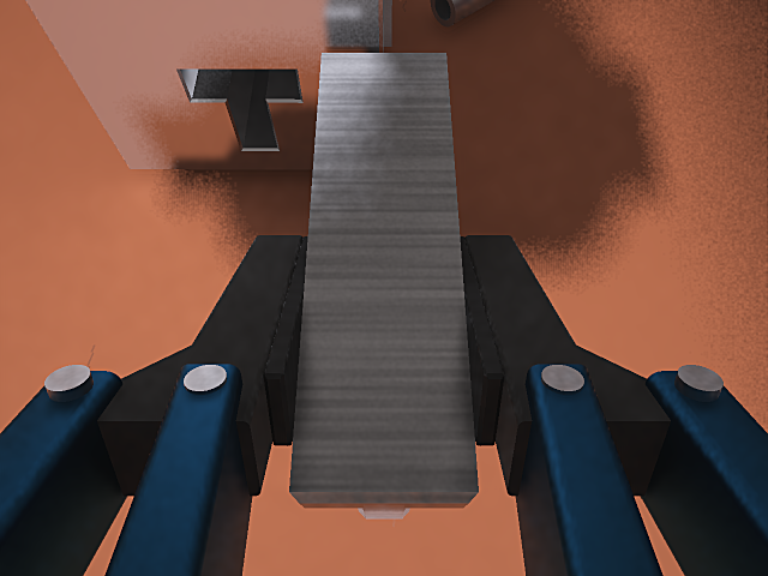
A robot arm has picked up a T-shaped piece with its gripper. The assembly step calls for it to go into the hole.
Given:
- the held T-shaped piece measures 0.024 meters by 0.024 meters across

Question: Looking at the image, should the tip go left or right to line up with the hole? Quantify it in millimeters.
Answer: Left, 29 mm
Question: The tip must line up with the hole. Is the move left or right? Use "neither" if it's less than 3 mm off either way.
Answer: Left
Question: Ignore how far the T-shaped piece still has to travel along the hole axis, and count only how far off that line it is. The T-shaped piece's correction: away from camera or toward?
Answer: Away from the camera.
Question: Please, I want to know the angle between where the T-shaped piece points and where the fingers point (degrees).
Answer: 32°
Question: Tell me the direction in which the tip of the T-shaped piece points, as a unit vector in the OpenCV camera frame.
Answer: [0.00, -0.89, 0.46]
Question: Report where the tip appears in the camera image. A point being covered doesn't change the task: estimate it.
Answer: (384, 96)
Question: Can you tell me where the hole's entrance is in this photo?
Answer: (249, 113)
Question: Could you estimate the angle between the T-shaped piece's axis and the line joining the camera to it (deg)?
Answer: 44°
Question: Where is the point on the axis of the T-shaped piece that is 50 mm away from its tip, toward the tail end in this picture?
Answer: (384, 309)
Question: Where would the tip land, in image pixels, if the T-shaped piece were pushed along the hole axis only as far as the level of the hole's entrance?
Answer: (384, 82)
